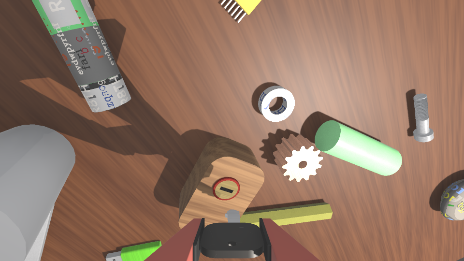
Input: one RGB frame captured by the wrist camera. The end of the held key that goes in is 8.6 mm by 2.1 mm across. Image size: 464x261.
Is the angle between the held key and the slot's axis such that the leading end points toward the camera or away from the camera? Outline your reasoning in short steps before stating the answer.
If it were straight, the held key would be seen about 46° from end-on
It's seen about 20° from end-on
Its back end leans 46 - 20 = 26° toward the camera, so its leading end points away from the camera
Answer: Away
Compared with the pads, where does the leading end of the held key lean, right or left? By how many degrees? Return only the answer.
0 degrees
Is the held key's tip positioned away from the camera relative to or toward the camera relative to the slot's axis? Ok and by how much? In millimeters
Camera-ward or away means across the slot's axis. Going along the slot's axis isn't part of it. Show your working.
Leading end at (231, 211), slot at (226, 189)
Gap along the axis ≈ 10.9 mm
Pushed straight in, it lands at (229, 198)
Its miss has a component of 9.3 px away from the camera
Scale that way ≈ 1.21 px/mm
Offset = 9.3 / 1.21 = 7.7 mm
Answer: Away, 7.7 mm
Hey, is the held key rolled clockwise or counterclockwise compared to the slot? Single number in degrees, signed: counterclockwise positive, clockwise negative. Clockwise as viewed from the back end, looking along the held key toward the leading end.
26
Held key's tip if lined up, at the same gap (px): (229, 201)
